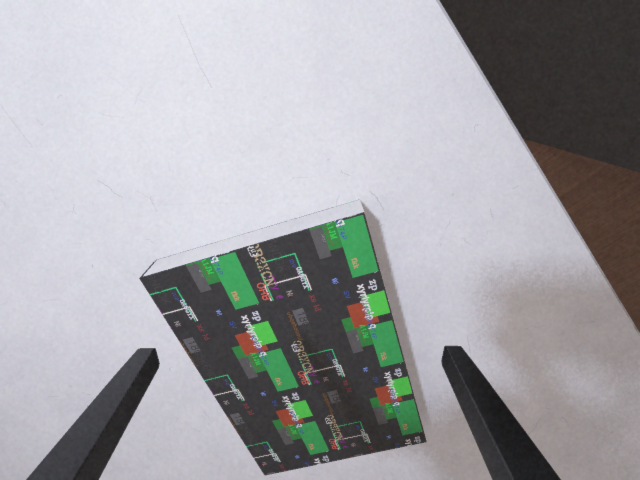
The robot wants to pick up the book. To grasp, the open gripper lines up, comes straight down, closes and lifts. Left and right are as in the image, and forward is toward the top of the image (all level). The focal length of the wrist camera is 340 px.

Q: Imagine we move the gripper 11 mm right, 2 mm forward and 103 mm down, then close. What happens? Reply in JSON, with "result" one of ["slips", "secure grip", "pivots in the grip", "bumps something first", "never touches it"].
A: {"result": "slips"}

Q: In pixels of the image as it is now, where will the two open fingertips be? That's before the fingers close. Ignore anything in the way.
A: [246, 227] and [403, 227]

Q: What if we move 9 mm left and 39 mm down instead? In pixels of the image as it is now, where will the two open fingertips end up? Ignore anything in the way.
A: [173, 291] and [392, 290]

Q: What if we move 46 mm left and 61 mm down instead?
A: [115, 265] and [309, 265]
